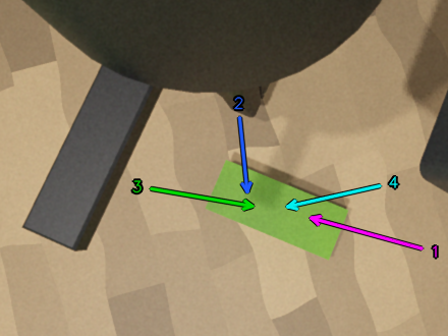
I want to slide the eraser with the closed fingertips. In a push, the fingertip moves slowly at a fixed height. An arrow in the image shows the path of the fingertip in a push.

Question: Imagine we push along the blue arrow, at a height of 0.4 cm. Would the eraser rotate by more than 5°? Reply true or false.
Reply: true
